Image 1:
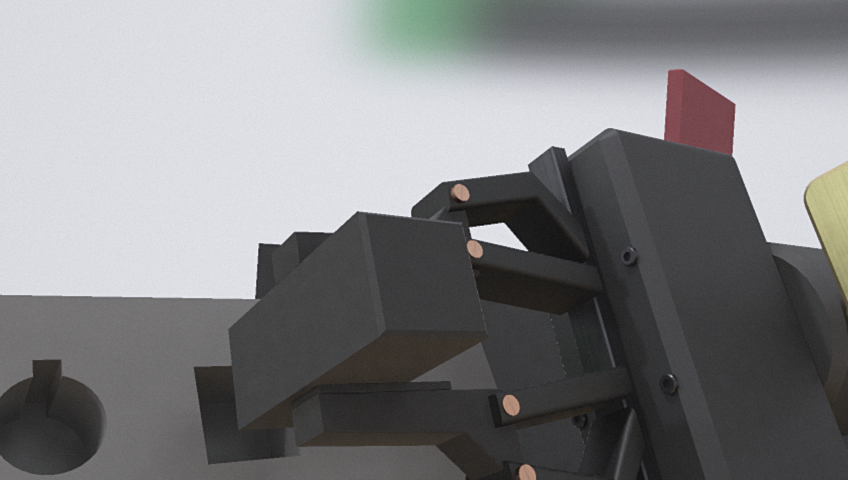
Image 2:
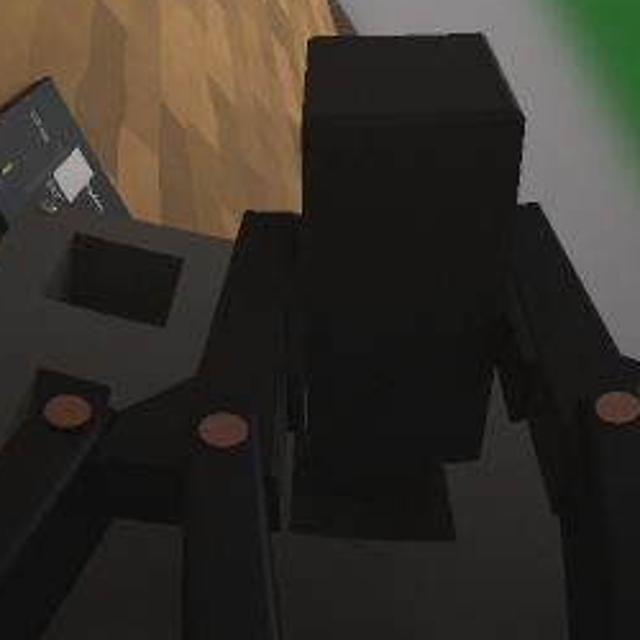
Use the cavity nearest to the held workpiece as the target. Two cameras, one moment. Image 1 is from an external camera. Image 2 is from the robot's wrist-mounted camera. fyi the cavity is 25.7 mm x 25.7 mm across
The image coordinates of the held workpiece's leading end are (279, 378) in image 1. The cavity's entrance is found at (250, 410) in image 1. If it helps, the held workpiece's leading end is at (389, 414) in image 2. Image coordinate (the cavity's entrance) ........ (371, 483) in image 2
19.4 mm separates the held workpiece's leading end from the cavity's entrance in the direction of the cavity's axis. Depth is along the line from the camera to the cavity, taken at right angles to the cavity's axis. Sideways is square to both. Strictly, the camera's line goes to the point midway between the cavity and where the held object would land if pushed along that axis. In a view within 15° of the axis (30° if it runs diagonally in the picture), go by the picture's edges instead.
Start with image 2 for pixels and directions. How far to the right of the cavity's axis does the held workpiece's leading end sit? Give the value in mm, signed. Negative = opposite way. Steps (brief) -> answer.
Tip at (389, 414), cavity at (371, 483)
Gap along the axis ≈ 19.4 mm
Pushed straight in, it lands at (364, 482)
Its miss has a component of 6.4 px left
Scale that way ≈ 6.1 px/mm
Offset = 6.4 / 6.1 = 1.0 mm
So: -1.0
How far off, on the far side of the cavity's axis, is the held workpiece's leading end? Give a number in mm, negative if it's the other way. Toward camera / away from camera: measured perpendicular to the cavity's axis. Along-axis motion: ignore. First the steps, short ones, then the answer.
Image 2: tip at (389, 414), cavity at (371, 483)
Image 1: tip at (279, 378), cavity at (250, 410)
Let g be the gap along the axis, d the offset away from image 2's camera, and s the offset to the right in image 2
s ≈ -1.0 mm
In image 2 it looks 12.0 mm out along the axis: 0.63 g + 0.78 d = 12.0
In image 1 it looks 9.6 mm out along the axis: 0.53 g - 0.39 d + 0.76 s = 9.6
Solving: g = 19.4 mm, d = -0.3 mm
So: -0.3
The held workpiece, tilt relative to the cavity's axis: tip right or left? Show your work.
Tip at (389, 414)
50 mm back along its center line: (402, 161)
If it were straight, that would be at (470, 155)
The difference has a component of 62.5 px left
At about 7.97 px/mm, that's 62.5 / 7.97 = 7.8 mm
Its back end leans asin(7.8 / 50) = 9° that way, so its tip points right
So: right
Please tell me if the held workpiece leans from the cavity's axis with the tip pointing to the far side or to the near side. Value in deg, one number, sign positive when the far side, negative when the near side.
5
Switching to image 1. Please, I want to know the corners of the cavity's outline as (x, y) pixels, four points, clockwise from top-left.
(193, 366), (288, 364), (308, 455), (208, 464)
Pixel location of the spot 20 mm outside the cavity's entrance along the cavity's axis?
(279, 373)
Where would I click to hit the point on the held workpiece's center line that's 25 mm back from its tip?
(328, 343)
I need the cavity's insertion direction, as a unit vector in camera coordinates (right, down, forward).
[-0.47, 0.58, 0.67]
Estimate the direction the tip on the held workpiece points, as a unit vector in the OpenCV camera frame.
[-0.55, 0.42, 0.72]
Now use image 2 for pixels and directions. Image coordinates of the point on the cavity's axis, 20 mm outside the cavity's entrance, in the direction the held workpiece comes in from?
(397, 412)
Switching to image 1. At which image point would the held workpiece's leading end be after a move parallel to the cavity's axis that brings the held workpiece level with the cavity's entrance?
(251, 415)
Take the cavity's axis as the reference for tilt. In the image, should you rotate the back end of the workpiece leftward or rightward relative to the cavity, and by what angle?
Leftward, 9°
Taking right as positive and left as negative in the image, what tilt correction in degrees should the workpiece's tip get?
9°
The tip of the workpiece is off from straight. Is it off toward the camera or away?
away
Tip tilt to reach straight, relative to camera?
6° toward the camera.
